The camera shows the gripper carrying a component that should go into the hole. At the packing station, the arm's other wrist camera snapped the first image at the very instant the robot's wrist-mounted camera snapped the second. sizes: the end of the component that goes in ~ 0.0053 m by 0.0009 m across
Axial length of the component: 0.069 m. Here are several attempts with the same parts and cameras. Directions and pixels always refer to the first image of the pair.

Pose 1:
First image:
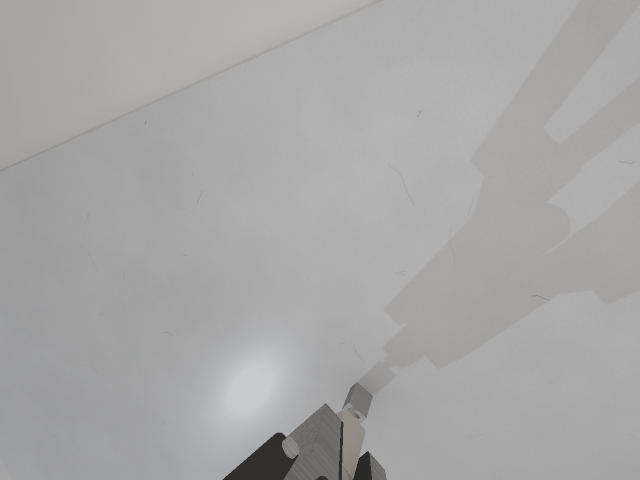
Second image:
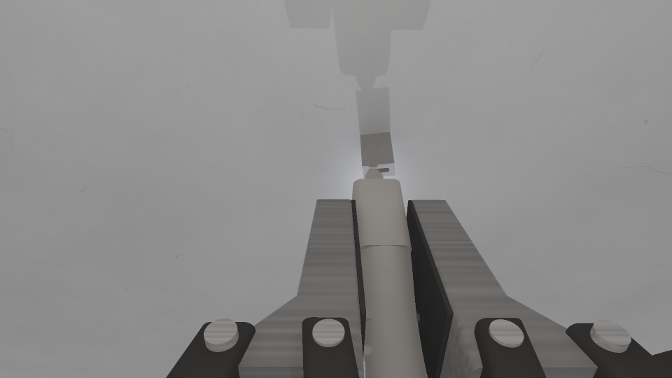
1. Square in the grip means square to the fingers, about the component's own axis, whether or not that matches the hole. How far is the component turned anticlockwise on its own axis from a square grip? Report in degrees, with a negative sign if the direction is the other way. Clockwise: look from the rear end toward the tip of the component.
0
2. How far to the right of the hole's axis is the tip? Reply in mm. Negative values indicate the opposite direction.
-1.0
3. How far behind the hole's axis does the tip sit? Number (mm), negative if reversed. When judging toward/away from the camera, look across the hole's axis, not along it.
-2.0
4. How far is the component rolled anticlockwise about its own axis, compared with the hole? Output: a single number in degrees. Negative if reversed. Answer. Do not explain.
-9
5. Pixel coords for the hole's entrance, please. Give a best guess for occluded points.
(354,413)
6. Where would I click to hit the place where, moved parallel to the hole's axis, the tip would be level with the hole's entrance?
(353,409)

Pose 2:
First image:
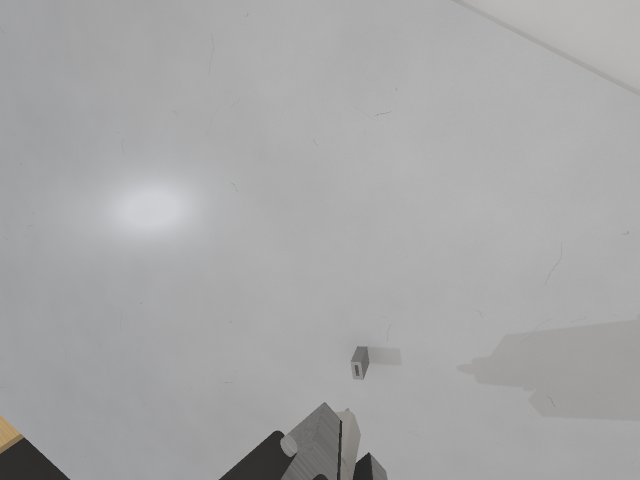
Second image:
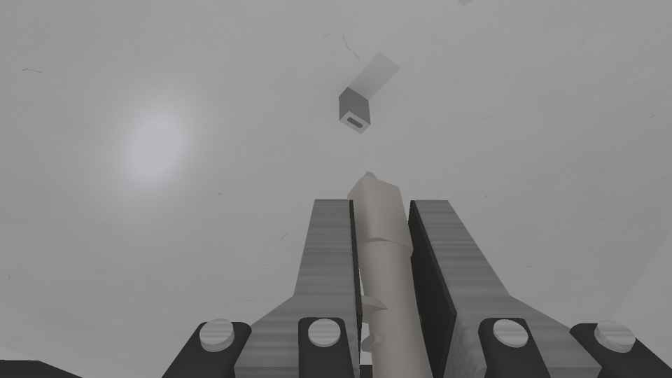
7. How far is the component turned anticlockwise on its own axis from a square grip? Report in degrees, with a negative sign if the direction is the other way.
-27
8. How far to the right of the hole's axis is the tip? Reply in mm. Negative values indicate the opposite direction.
2.9
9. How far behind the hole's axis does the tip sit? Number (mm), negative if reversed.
2.7
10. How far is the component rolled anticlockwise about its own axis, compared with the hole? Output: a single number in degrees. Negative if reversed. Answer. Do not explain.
9
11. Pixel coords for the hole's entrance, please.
(356,370)
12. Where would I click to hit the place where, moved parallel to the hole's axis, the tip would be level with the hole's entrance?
(360,377)

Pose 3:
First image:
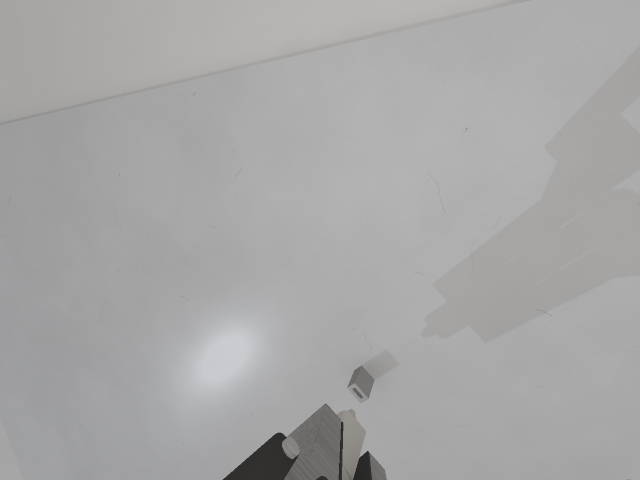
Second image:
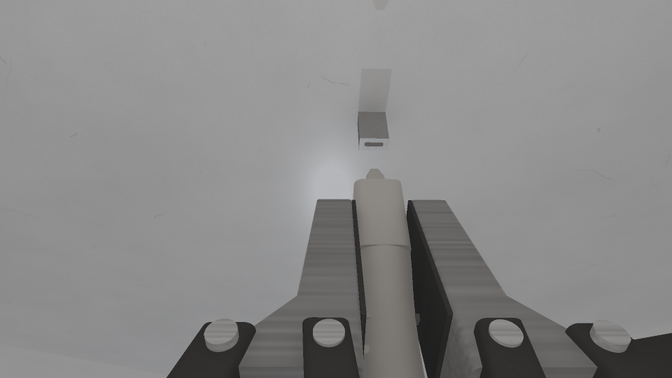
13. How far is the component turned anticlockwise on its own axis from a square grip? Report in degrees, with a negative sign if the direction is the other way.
0
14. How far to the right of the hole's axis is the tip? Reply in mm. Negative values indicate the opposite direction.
0.7
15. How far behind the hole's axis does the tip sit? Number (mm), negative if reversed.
-3.4
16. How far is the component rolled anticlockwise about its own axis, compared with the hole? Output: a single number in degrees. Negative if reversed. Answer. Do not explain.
0
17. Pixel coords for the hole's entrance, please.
(357,393)
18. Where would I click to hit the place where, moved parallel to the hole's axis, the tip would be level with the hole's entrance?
(361,388)

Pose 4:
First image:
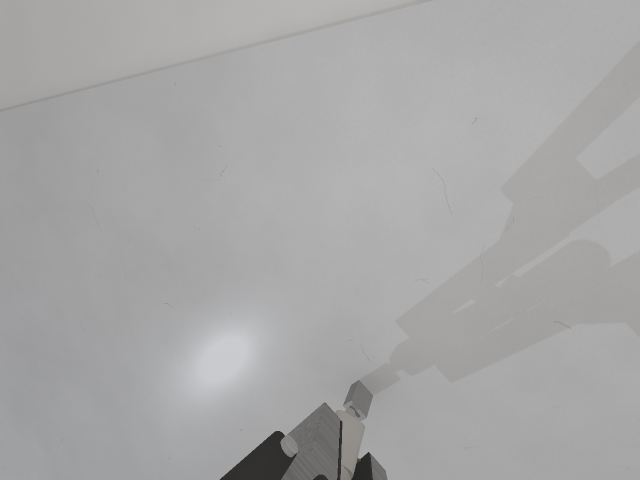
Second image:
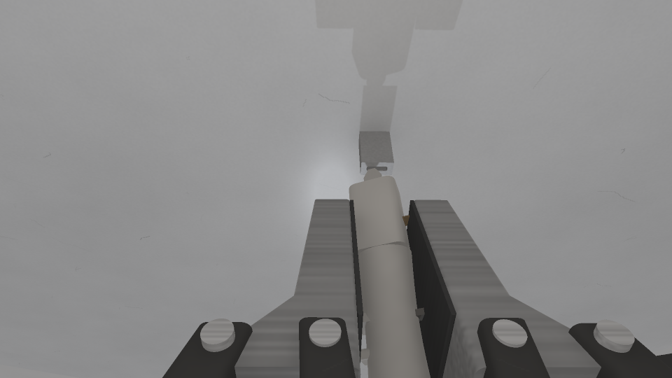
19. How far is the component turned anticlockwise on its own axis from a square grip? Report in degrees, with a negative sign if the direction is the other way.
20
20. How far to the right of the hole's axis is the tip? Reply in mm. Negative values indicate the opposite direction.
-1.4
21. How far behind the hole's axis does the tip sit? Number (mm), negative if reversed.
-0.8
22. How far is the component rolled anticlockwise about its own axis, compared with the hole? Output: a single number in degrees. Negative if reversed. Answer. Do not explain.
20
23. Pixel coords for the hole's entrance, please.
(354,411)
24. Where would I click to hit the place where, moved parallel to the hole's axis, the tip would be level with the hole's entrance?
(352,408)

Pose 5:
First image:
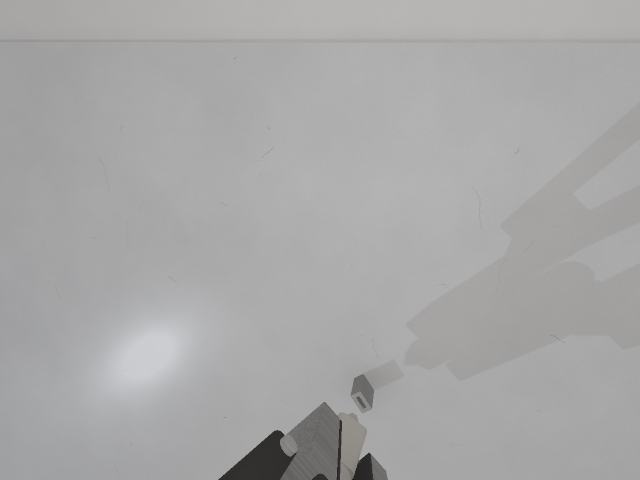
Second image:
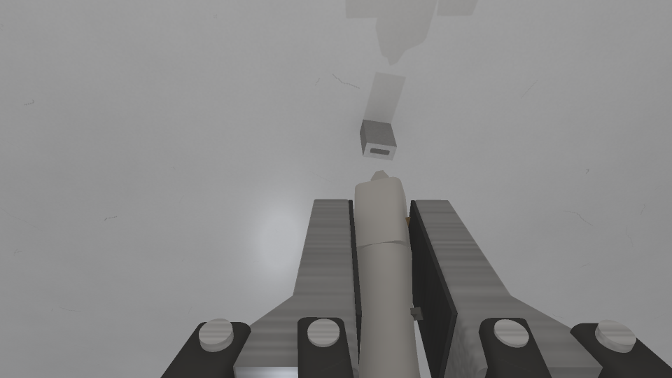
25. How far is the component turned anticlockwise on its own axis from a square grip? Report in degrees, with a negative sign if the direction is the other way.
19
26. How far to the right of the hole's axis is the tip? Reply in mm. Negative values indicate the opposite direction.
-2.0
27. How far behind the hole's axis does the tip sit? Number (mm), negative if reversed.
1.3
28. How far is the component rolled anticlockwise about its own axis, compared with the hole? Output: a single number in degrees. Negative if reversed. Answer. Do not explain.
29
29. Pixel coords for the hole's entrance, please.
(361,402)
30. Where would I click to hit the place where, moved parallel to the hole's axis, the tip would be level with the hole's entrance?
(356,403)
